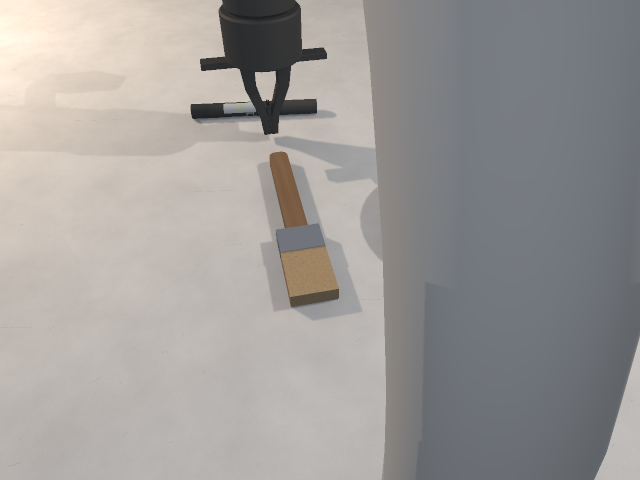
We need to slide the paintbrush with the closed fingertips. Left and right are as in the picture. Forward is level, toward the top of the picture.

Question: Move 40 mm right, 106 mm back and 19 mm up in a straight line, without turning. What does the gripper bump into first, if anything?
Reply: Nothing
